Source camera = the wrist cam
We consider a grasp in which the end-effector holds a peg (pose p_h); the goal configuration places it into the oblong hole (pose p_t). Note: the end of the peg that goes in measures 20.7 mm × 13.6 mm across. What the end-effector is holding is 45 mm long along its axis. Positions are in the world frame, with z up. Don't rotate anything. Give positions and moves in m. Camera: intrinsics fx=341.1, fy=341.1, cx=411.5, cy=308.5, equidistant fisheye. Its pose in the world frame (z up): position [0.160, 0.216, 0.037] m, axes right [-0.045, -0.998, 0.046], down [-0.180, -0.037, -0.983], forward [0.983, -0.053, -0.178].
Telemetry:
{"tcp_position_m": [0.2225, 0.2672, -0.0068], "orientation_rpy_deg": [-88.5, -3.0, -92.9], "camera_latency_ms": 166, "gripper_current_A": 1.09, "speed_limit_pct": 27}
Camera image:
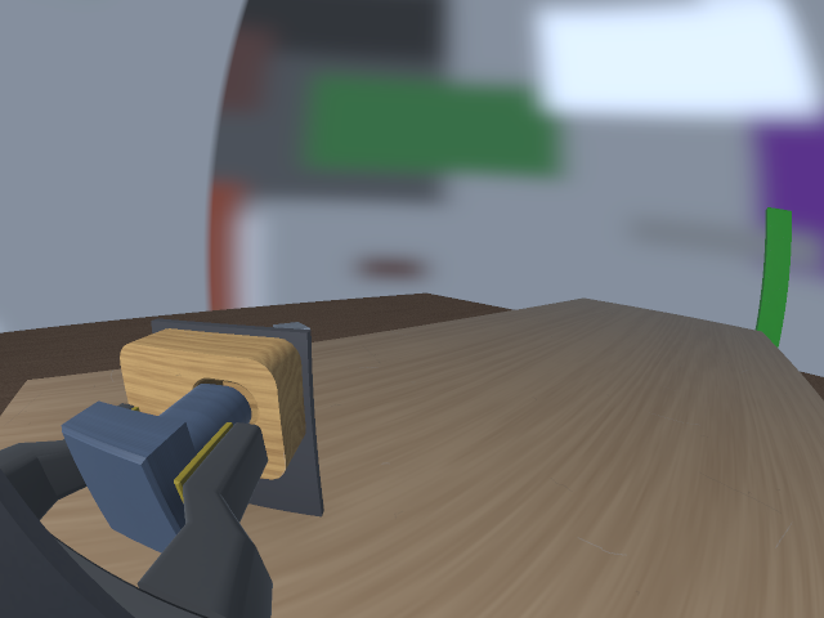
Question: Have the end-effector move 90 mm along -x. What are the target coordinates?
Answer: [0.1325, 0.2672, -0.0068]
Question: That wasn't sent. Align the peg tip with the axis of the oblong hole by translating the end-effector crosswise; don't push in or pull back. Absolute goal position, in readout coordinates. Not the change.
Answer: [0.2225, 0.2674, -0.0078]
